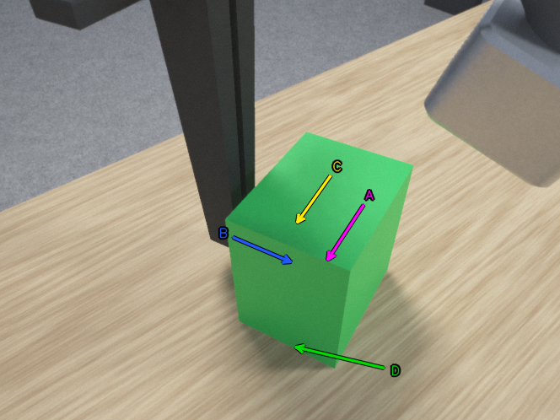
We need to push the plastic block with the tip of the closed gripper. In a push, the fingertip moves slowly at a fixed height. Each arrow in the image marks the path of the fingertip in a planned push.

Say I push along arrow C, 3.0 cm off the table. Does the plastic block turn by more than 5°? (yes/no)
yes
